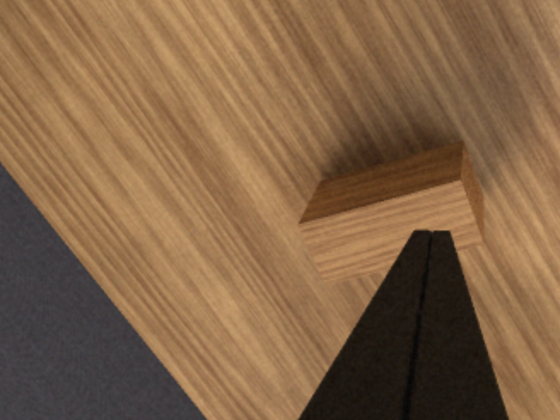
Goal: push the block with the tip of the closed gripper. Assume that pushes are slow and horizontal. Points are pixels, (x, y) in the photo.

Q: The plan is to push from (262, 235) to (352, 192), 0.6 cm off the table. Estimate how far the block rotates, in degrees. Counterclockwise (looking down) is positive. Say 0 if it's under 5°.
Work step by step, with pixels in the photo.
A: In the photo, it goes mostly right.
The center of mass is at (397, 210). Projected to the push's height, it's at (400, 194).
The push's line passes above the center of mass.
Pushing right, above the center of mass, turns it clockwise.
Answer: -13
